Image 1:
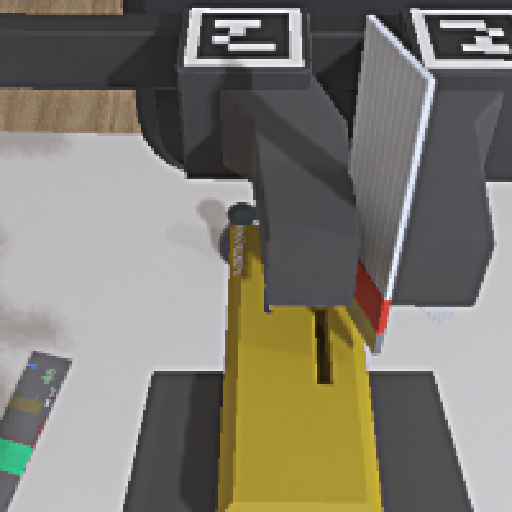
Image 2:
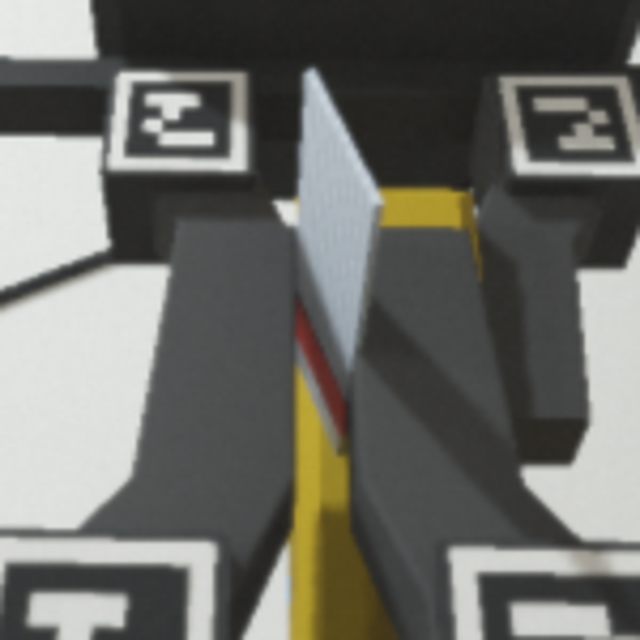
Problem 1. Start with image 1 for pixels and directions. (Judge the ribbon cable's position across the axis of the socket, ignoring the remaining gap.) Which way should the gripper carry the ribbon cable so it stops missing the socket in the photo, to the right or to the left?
It should carry it to the left.

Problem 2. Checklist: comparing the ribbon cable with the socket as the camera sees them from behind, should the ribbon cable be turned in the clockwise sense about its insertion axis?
Yes

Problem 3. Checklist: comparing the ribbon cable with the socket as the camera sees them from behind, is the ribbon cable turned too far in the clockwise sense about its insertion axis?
No

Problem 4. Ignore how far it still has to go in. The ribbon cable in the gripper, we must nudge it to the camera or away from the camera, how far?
To the camera, 2.7 mm.

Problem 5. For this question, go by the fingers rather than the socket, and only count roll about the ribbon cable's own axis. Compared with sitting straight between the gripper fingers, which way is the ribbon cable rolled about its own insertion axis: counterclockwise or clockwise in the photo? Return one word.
counterclockwise

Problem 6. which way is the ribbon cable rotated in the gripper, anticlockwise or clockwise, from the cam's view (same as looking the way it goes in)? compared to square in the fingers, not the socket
anticlockwise
